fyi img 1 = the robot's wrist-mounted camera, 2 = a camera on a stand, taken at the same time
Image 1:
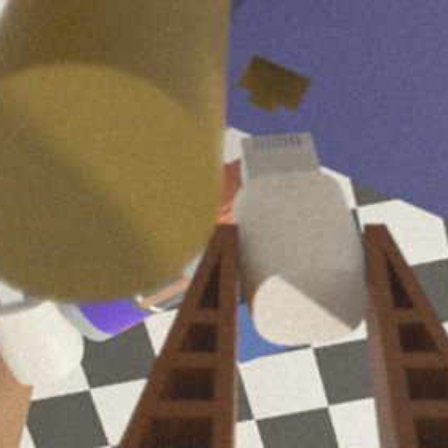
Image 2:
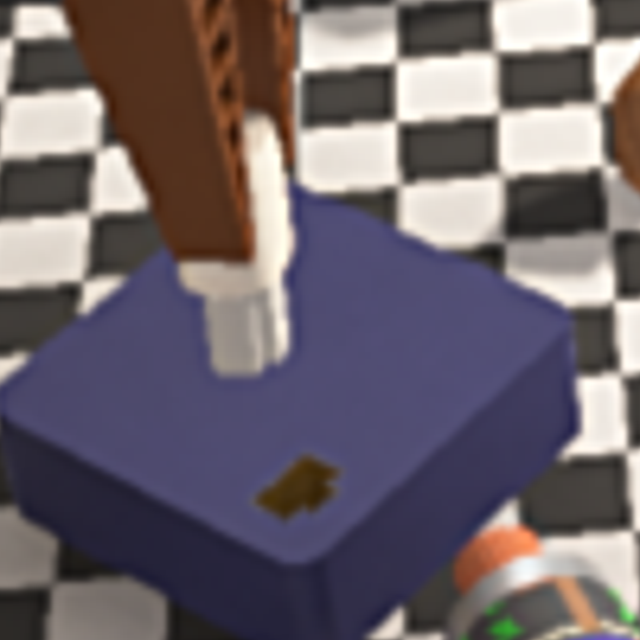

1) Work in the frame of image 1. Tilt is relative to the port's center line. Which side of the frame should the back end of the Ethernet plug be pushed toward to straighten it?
Left

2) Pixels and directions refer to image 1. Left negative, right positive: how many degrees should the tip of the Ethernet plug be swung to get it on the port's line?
7°

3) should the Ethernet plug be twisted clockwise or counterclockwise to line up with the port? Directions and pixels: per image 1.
clockwise

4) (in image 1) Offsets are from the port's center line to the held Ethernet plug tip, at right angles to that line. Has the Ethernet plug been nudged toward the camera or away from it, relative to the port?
Toward it

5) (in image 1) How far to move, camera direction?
4 mm away from the camera.
